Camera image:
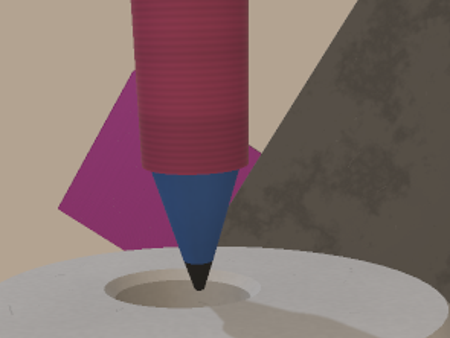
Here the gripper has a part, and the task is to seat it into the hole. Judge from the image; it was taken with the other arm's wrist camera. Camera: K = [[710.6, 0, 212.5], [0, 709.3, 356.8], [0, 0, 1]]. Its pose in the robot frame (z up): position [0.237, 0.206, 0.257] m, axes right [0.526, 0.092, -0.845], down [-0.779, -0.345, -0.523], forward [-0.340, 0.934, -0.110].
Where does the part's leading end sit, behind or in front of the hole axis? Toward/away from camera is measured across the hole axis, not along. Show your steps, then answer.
Leading end at [199, 288], hole at [182, 286]
Gap along the axis ≈ 0.2 mm
Pushed straight in, it lands at [199, 290]
Its miss has a component of 4.5 px toward the viewer
Scale that way ≈ 2.21 px/mm
Offset = 4.5 / 2.21 = 2.0 mm
Answer: in front
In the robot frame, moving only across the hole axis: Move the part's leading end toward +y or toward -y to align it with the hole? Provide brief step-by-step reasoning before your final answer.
Move to the right ≈ -1.9 mm, along [0.52, 0.12, -0.84]
Move away from the viewer ≈ 2.0 mm, along [-0.07, 0.99, 0.10]
y: -1.9 × 0.12 + 2.0 × 0.99 = 1.8 mm
Answer: +y
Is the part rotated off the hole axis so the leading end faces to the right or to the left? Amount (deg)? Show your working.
Leading end at [199, 288]
20 mm back along its center line: [193, 104]
If it were straight, that would be at [198, 103]
The difference has a component of 5.3 px to the left
At about 9.7 px/mm, that's 5.3 / 9.7 = 0.5 mm
Its rear end leans asin(0.5 / 20) = 1° that way, so its leading end points to the right
Answer: right, 1 degree
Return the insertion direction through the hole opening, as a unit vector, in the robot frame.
[-0.85, 0.00, -0.53]
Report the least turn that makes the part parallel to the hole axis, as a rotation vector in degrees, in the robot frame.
[-3, 1, 5]
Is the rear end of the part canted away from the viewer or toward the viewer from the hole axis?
toward
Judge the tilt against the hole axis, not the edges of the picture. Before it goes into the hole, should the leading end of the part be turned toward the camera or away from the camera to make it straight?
toward
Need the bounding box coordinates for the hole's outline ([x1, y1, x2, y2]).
[114, 270, 250, 304]
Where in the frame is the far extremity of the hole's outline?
[183, 270]
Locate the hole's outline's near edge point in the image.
[182, 304]
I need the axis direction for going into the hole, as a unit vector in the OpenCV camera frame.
[0.00, 0.94, 0.35]
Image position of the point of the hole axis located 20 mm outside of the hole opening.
[180, 104]
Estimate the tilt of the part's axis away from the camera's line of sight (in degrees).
70 degrees
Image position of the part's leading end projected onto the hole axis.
[182, 284]
